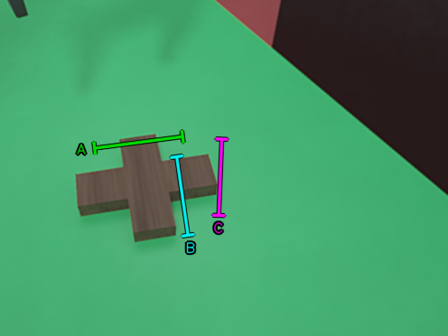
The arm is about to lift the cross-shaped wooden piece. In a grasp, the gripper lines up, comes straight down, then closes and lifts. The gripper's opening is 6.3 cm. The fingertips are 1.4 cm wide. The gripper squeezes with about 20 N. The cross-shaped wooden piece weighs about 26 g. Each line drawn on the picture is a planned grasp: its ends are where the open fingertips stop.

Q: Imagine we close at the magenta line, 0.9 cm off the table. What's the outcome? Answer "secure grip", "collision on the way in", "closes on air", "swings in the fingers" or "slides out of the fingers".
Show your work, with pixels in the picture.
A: Open fingertips: [218, 215] and [221, 139]
Way in: clear.
The fingers overlap it by 0.3 cm from their tips.
They meet a corner or a slope.
That's too steep for friction to hold.
Answer: slides out of the fingers
